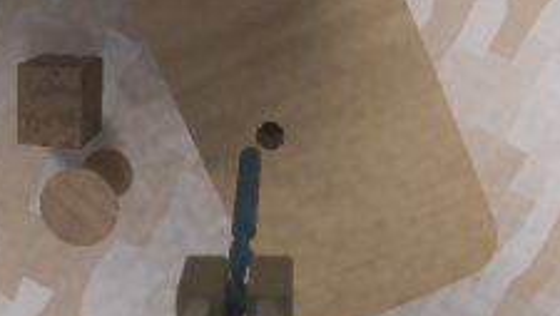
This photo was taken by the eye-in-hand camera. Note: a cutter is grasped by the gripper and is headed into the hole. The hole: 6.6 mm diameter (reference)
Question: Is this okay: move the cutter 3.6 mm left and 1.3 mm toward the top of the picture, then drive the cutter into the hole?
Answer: Not yet. That move goes the wrong way. Tilt the cutter's tail end 20° toward the top of the picture, pivoting on its leading end. Move the cutter 3.6 mm right and 1.3 mm toward the top of the picture. Then push it straight in.
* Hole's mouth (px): [270, 135]
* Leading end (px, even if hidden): [250, 154]
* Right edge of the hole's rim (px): [284, 136]
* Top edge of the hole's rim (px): [270, 121]
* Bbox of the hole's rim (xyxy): [255, 121, 284, 149]
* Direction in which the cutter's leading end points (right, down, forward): [0.01, -0.50, 0.87]
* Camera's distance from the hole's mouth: 19.4 cm
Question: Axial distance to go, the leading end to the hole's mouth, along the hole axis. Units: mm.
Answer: Unclear from nearly end-on: about 4 to 24 mm. A look from the side would help.
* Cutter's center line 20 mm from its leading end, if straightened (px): [244, 179]
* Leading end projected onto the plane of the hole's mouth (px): [254, 141]
